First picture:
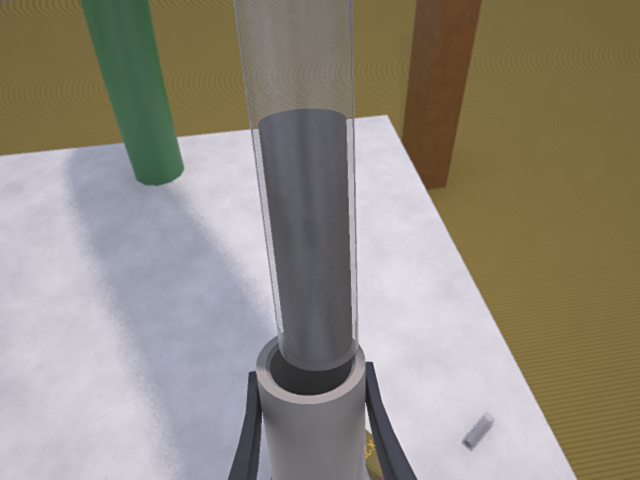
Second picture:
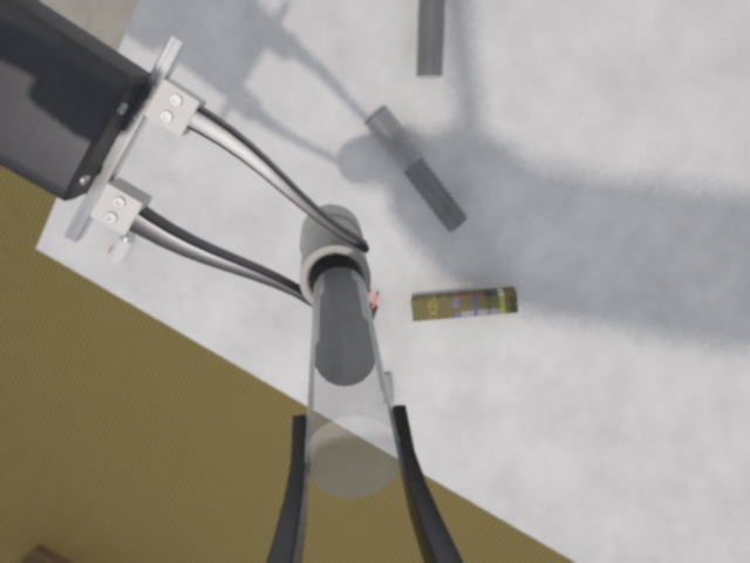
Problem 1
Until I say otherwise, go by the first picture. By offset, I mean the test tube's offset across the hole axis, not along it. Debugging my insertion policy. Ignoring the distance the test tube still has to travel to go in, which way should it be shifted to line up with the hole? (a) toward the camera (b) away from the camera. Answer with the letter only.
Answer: a
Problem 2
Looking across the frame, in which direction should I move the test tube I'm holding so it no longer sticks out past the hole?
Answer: To the left.
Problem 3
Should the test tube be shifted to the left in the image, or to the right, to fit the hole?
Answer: It should be shifted to the left.
